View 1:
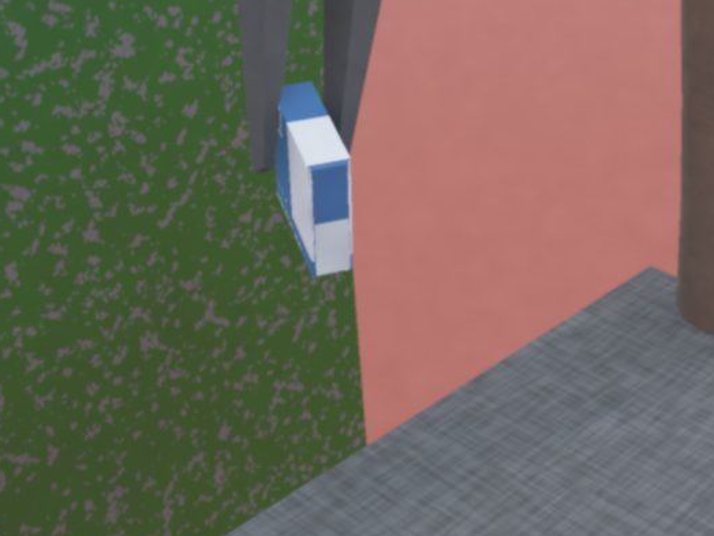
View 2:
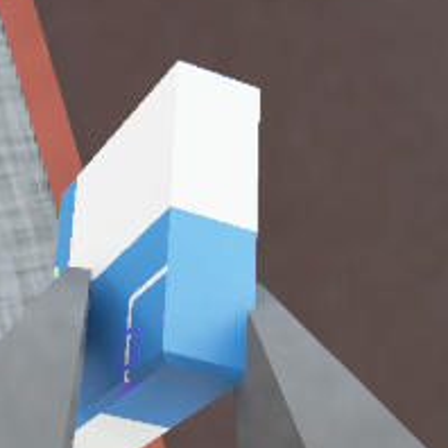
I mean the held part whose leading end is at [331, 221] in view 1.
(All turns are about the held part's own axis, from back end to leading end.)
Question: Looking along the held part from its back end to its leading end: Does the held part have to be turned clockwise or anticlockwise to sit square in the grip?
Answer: Anticlockwise
